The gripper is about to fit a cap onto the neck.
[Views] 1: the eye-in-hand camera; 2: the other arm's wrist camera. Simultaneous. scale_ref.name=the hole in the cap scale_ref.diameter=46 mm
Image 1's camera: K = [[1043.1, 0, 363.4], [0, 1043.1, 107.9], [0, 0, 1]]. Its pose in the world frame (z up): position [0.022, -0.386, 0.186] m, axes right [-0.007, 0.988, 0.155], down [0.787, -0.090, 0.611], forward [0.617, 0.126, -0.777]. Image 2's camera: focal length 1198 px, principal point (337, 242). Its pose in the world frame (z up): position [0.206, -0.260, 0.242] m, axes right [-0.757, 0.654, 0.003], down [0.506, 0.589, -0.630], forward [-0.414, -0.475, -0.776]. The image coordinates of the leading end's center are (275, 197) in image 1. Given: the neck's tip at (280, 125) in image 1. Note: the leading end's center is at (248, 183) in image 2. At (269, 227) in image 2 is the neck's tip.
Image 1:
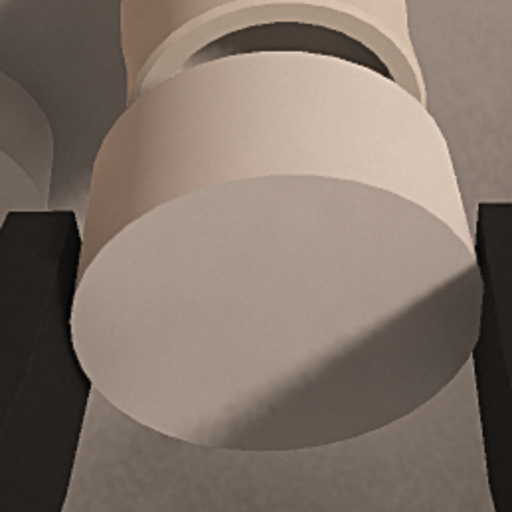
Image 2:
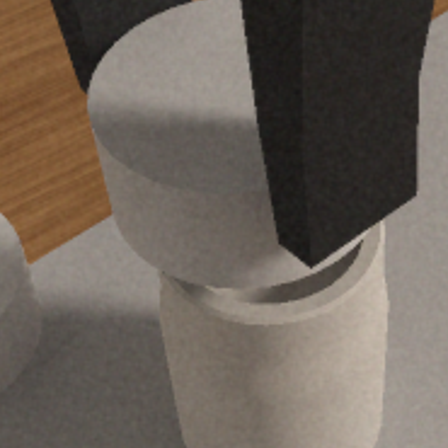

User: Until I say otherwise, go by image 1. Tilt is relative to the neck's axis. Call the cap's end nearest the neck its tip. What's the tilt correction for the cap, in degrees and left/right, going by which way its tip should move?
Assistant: 3° left
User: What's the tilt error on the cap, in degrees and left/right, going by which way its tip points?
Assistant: 3° right
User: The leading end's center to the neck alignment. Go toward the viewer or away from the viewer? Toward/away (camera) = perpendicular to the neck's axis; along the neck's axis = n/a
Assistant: Toward
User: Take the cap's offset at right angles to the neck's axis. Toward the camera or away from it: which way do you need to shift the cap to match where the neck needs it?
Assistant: Toward
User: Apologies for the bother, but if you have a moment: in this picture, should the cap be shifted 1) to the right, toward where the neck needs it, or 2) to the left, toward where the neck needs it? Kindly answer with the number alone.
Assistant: 1
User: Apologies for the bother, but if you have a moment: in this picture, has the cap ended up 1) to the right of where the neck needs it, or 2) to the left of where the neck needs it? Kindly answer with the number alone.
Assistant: 2
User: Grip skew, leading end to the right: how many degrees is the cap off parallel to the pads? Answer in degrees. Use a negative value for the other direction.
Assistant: -5
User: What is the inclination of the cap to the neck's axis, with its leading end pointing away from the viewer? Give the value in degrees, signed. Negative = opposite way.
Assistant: 0
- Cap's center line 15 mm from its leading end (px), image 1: (279, 277)
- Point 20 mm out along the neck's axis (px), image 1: (294, 219)
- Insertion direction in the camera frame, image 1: [-0.16, -0.61, 0.78]
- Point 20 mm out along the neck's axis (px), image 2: (264, 155)
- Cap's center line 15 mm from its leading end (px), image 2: (241, 123)
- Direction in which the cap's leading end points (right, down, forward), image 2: [0.03, 0.66, 0.75]
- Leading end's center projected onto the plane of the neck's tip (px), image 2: (252, 228)
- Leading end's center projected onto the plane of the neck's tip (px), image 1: (267, 140)
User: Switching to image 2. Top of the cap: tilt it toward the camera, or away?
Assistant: Toward
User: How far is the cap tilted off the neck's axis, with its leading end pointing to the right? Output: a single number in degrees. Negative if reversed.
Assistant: 1
